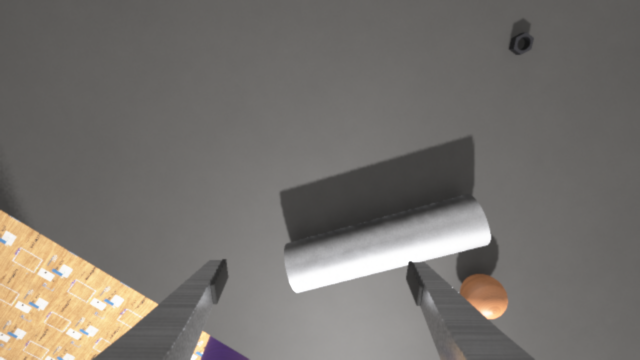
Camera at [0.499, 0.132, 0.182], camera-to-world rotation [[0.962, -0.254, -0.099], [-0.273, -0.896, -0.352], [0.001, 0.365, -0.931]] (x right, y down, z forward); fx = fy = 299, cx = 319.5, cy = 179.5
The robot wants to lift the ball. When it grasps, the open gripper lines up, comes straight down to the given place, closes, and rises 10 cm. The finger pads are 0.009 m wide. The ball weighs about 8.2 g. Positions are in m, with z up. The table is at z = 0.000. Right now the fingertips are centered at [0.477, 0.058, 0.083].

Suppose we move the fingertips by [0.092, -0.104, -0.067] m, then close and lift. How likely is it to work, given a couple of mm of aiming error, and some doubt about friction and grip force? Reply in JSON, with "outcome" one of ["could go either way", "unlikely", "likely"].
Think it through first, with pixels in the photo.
Open fingertips: [433, 295] and [535, 296]
Their height above the table: 0.016 m
Way in: clear.
The fingers overlap it by 0.013 m from their tips.
Width at the pads: 0.028 m
Once gripped, the pads press on it about 10° from head-on.
Weight: about 8.2 g
Center of mass: [483, 296], 0.002 m horizontally from the middle of where it's gripped
The pads can hold that.
Answer: {"outcome": "likely"}

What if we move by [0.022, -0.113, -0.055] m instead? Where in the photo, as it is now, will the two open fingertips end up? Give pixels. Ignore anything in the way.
[341, 338] and [444, 339]

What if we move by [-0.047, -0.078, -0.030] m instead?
[217, 356] and [337, 357]

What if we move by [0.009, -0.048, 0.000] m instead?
[287, 347] and [444, 348]

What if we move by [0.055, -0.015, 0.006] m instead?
[371, 276] and [558, 278]
